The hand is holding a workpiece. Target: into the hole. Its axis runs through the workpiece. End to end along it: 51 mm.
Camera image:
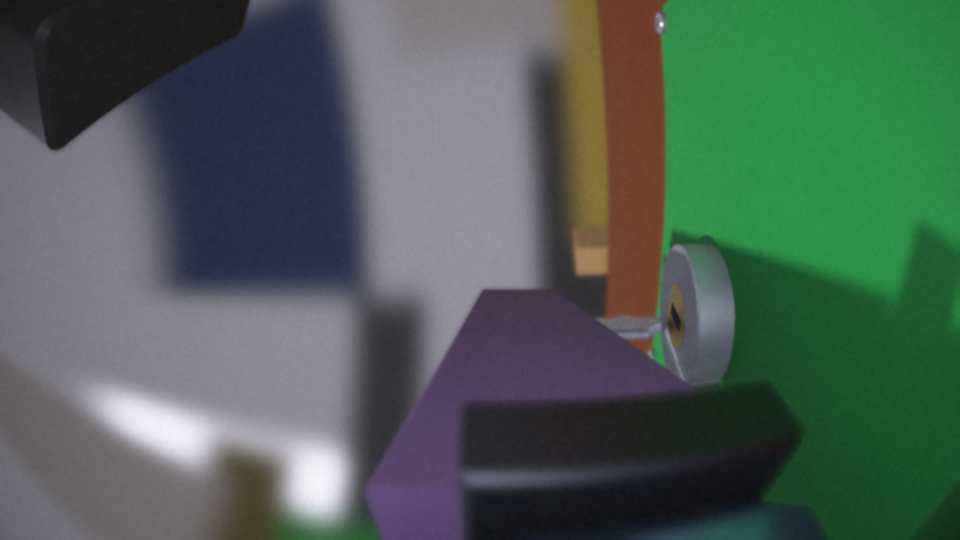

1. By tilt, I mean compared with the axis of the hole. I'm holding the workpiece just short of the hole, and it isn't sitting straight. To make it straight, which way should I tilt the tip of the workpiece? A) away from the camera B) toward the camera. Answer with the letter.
A
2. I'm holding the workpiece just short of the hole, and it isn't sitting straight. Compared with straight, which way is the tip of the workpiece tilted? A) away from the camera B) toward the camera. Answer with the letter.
B
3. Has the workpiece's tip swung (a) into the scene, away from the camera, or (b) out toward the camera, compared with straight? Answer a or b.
b
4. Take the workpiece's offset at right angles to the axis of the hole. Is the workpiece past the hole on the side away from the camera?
Yes
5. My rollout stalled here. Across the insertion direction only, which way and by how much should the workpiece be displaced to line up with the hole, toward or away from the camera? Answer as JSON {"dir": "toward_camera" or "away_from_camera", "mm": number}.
{"dir": "toward_camera", "mm": 10.5}
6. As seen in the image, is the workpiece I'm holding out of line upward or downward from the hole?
downward
